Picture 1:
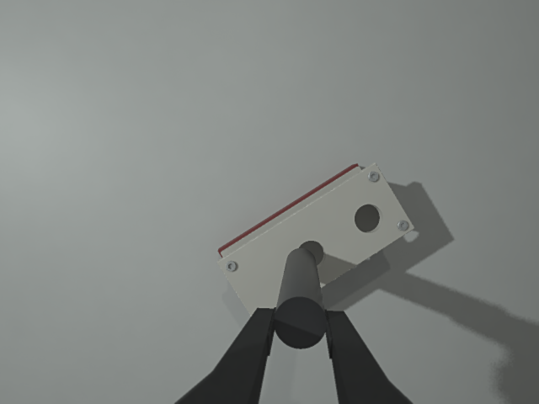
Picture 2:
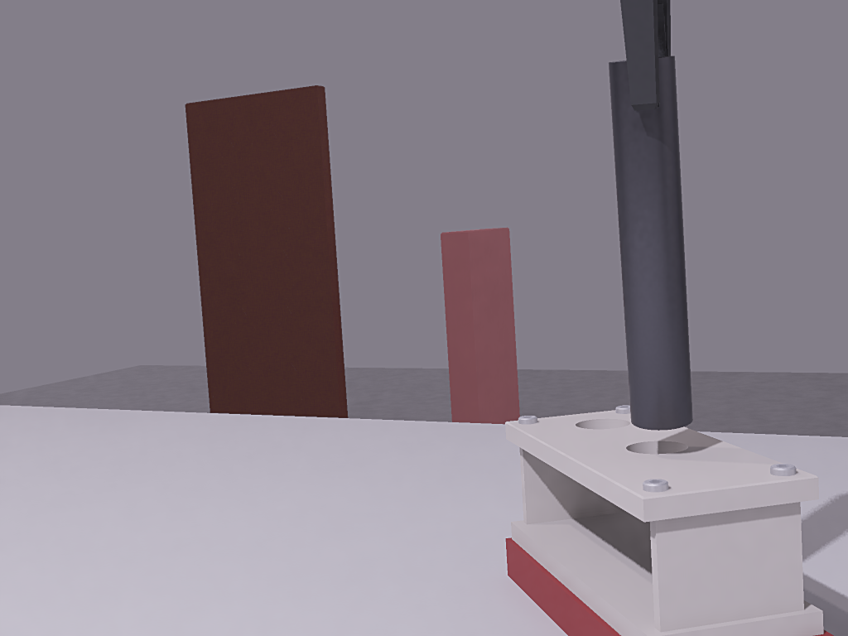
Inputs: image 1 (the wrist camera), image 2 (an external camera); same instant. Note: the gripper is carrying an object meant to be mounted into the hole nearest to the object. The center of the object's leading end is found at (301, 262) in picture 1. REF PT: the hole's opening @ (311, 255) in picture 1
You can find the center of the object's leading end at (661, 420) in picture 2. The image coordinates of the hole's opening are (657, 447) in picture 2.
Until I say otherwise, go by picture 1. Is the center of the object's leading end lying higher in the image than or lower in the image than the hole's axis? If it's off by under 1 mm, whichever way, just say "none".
lower
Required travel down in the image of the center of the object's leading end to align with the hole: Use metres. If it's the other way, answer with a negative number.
-0.002
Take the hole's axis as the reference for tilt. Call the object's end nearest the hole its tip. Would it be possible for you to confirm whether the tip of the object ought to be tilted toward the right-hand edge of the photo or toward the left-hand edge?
It ought to be tilted toward the left-hand edge.
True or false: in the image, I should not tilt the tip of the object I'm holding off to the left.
False
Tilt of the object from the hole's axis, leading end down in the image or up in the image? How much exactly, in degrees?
0°
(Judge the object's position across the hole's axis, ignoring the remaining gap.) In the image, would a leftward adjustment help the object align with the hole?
No
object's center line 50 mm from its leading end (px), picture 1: (300, 287)
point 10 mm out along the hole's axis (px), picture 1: (314, 258)
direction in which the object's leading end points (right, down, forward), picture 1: [0.08, -0.04, 1.00]
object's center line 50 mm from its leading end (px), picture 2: (650, 225)
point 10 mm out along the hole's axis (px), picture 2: (655, 409)
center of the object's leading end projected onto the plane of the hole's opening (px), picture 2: (663, 453)
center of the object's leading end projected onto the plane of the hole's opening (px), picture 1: (298, 259)
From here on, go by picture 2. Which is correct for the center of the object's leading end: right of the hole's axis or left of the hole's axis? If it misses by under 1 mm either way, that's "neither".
right
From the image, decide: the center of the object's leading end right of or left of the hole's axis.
right
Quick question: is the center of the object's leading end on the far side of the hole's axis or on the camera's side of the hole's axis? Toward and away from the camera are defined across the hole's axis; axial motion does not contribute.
camera's side
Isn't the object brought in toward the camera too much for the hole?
Yes
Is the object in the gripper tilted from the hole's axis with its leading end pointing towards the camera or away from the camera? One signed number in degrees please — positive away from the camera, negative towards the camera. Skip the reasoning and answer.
8
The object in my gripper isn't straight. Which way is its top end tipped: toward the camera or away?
Toward the camera.
